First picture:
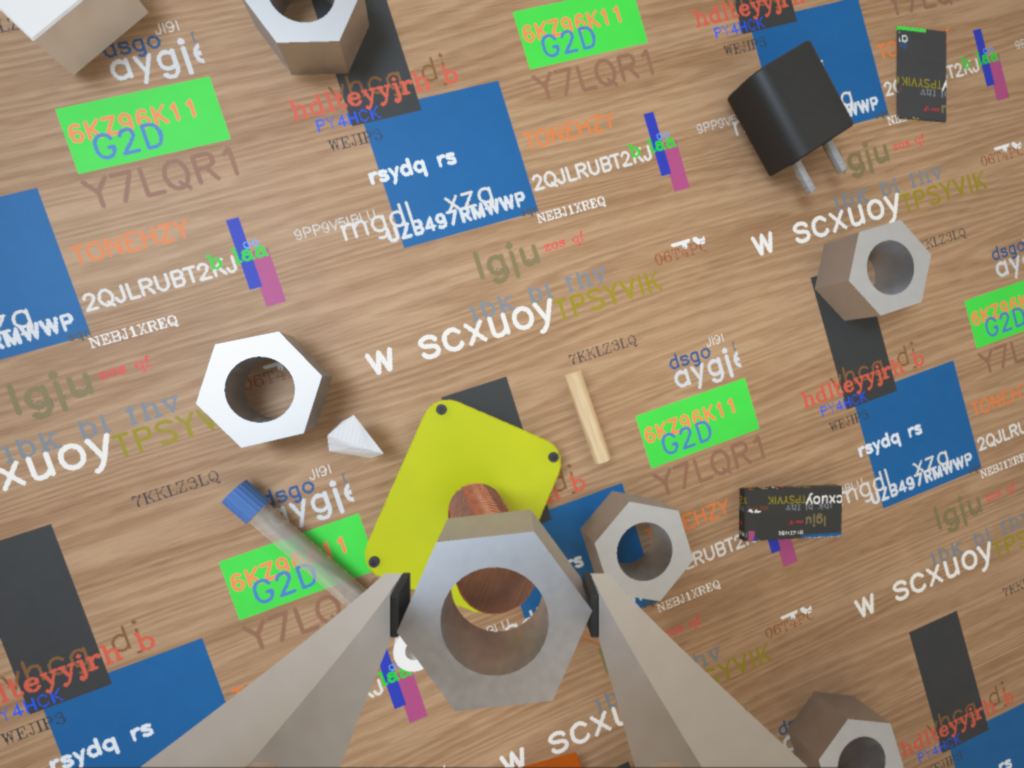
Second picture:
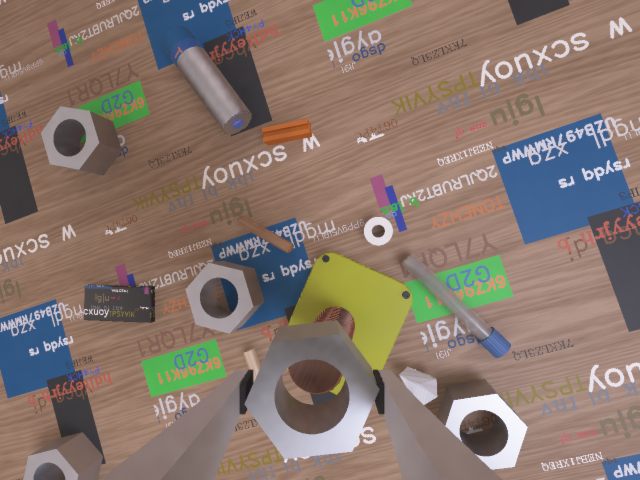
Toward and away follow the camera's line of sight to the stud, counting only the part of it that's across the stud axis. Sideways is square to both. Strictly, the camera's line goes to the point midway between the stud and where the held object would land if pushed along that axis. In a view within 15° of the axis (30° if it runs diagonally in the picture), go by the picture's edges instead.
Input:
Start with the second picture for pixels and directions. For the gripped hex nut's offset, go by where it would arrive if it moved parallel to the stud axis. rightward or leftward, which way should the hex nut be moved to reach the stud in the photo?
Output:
leftward
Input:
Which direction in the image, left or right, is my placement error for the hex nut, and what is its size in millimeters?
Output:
Right, 0.8 mm
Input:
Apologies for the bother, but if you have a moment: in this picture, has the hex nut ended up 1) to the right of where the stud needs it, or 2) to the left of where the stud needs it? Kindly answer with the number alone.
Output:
1
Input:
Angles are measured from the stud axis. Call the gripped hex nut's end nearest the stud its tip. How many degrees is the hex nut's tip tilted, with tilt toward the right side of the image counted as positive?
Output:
-8°
